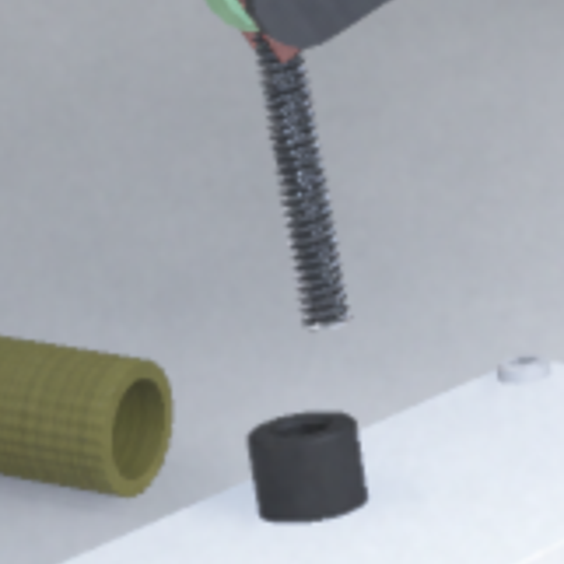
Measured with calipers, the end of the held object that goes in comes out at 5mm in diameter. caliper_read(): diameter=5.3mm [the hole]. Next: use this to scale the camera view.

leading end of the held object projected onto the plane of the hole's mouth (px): (342, 424)
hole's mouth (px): (301, 426)
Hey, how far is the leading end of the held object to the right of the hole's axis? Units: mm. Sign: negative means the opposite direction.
4.0
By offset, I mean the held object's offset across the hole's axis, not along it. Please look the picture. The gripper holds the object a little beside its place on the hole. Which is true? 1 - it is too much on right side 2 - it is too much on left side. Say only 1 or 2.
1
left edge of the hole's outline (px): (274, 431)
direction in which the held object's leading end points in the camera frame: [0.16, 0.96, 0.23]
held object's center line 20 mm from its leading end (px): (291, 120)
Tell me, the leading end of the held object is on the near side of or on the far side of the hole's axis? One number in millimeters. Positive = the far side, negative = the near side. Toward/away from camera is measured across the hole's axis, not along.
-1.7
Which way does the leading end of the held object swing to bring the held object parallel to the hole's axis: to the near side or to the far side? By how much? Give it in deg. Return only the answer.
far side, 3°
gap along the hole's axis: 10.2 mm
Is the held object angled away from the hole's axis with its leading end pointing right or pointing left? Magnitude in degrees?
right, 1°
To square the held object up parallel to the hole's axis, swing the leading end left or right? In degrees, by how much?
left, 1°
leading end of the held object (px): (327, 324)
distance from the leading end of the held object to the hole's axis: 4.4 mm
